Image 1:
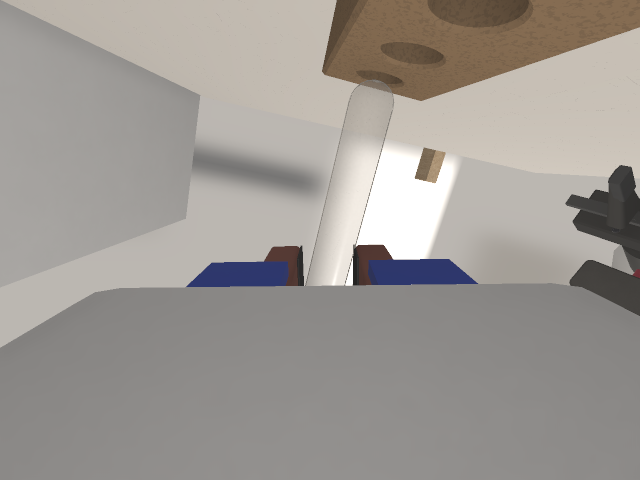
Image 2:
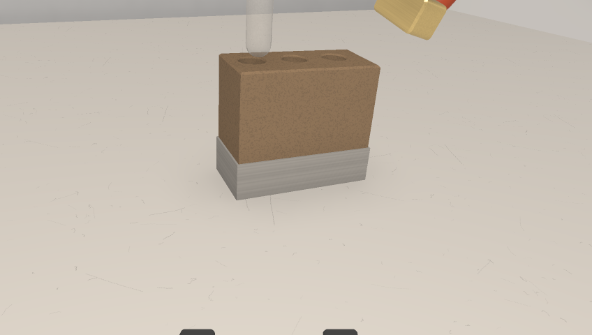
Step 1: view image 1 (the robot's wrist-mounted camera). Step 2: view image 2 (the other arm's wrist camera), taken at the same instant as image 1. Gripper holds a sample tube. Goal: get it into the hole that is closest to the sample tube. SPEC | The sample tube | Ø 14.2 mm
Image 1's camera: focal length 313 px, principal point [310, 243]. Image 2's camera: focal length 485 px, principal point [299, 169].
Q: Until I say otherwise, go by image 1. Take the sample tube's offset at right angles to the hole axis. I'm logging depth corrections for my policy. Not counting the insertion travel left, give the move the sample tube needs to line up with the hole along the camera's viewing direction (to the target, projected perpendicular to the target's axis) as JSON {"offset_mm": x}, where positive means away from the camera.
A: {"offset_mm": 4.4}

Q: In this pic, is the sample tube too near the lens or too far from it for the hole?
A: Too near
